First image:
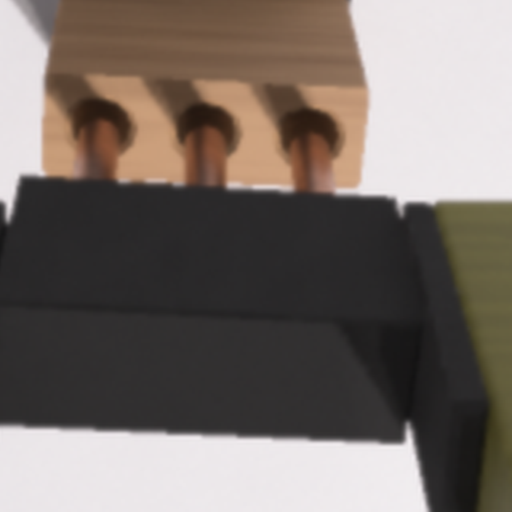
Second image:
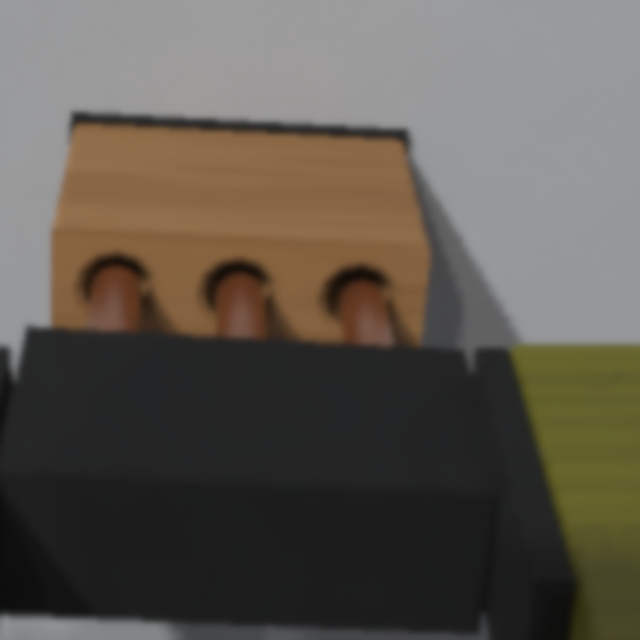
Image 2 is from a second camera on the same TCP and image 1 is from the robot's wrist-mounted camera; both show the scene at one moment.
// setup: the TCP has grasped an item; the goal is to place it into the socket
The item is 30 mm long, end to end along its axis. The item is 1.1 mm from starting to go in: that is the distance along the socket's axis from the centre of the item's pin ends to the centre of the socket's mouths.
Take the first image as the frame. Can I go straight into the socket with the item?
Yes. It's lined up and straight, so push it straight in.
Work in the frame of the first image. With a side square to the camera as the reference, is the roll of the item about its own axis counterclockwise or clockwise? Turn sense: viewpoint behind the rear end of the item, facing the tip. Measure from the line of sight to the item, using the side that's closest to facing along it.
clockwise
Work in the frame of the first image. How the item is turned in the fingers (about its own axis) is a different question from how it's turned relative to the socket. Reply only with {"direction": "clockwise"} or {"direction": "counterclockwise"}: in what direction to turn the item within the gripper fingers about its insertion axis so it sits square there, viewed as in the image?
{"direction": "counterclockwise"}
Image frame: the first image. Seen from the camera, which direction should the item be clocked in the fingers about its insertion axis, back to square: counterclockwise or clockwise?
counterclockwise
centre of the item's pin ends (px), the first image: (205,145)
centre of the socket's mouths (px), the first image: (205,132)
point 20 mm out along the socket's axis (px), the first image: (207,268)
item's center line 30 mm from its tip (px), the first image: (205,372)
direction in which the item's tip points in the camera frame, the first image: [-0.05, -0.48, 0.88]
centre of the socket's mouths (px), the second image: (239,296)
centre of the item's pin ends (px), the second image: (239,296)
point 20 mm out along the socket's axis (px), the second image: (241,449)
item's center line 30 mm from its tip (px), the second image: (246,551)
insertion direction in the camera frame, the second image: [-0.06, -0.45, 0.89]
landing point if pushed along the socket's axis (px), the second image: (239,289)
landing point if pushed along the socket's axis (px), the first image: (205,138)
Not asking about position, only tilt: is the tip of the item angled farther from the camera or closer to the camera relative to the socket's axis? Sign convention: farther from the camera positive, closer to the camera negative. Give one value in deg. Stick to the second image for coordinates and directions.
0
